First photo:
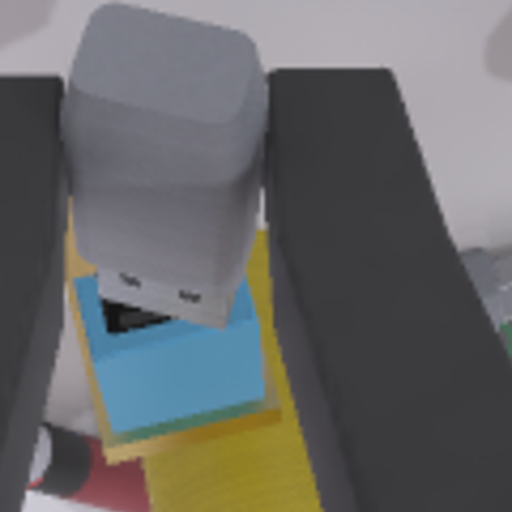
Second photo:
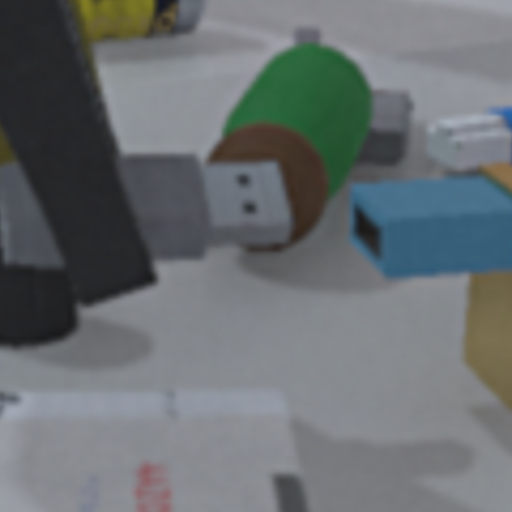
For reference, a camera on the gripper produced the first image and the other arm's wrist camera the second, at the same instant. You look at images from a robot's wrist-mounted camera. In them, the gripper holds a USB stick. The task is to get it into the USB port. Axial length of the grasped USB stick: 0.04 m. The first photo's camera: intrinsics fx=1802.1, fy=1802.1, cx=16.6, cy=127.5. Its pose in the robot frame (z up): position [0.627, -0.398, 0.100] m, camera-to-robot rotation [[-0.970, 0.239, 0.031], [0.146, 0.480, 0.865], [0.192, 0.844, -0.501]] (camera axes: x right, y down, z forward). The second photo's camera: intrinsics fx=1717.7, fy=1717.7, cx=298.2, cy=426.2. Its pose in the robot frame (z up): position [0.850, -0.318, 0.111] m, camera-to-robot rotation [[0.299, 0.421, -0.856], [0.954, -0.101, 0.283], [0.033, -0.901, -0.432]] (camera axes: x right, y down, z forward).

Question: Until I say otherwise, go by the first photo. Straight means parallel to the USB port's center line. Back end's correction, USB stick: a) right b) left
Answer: b

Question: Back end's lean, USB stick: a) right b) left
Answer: a

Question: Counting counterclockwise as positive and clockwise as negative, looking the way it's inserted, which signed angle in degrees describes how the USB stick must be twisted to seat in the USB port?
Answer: 30°

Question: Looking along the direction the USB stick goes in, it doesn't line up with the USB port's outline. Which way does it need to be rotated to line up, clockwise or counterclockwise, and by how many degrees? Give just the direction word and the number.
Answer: counterclockwise 30

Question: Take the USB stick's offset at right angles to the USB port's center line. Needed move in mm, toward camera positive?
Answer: -5.3 mm

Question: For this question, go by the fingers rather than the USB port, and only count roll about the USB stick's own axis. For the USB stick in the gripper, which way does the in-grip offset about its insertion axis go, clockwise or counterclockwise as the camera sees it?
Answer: clockwise

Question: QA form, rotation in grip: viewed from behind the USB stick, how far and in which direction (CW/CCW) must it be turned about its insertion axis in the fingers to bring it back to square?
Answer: 17° CCW

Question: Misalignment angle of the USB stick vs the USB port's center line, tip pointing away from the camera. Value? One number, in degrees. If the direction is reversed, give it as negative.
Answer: 0
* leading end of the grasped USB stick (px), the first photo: (167,293)
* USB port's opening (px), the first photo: (164,298)
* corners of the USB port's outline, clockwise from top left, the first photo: (97,291), (219,261), (232,306), (108,336)
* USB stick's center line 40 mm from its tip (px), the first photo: (163,64)
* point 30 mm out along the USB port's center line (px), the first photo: (137,158)
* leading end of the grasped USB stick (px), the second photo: (283,202)
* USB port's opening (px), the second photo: (367,231)
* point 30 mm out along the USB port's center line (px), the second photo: (170,245)
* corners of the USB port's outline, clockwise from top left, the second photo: (354,202), (382,228), (380,261), (352,233)
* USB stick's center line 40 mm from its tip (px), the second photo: (4,213)
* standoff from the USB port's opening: 13.2 mm
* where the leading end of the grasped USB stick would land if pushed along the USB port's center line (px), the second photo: (368,196)
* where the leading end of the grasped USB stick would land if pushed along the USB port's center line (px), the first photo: (177,347)
